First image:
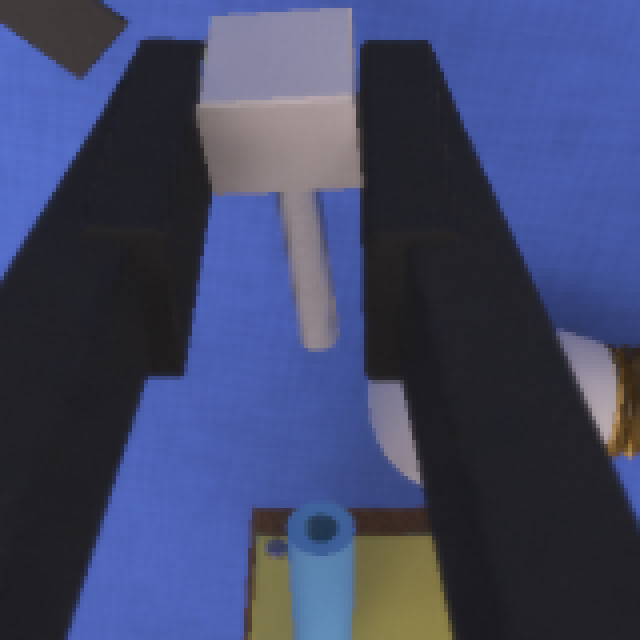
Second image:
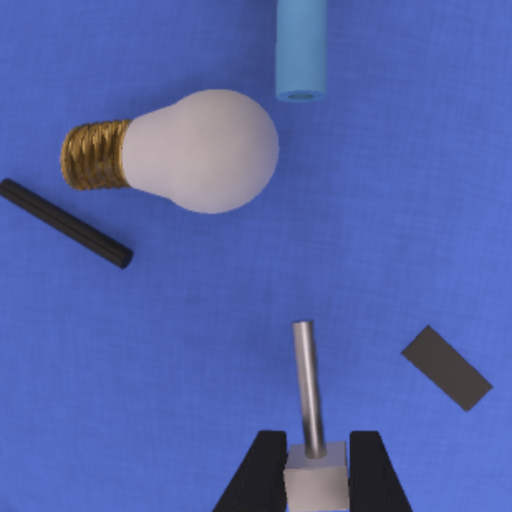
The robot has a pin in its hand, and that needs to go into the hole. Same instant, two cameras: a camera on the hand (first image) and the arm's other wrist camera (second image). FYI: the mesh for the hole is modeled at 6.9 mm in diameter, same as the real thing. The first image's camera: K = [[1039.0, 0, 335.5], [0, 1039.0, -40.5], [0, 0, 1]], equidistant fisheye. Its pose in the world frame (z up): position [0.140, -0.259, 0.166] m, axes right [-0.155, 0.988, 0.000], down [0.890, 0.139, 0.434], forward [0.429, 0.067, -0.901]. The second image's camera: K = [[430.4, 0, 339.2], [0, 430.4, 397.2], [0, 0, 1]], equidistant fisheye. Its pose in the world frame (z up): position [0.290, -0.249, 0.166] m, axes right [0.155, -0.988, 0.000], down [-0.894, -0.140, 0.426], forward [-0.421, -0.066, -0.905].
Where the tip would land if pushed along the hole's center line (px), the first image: (321, 543)
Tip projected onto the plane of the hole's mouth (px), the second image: (299, 93)
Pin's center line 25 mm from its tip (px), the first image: (302, 226)
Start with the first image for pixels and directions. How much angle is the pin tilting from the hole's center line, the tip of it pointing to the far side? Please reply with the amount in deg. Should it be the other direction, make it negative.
+6
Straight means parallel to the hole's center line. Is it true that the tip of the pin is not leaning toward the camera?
Yes
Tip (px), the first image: (318, 333)
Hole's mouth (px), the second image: (301, 96)
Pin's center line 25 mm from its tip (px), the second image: (311, 406)
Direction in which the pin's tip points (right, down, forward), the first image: [0.08, 0.84, 0.53]
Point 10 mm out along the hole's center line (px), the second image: (301, 131)
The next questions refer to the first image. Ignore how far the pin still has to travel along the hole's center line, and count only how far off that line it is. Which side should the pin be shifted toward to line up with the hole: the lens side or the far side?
the far side
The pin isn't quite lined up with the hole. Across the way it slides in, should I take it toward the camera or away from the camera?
away
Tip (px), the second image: (302, 320)
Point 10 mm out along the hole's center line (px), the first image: (320, 500)
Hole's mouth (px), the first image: (320, 527)
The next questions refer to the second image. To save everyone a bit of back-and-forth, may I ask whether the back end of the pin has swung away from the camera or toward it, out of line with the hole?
Toward
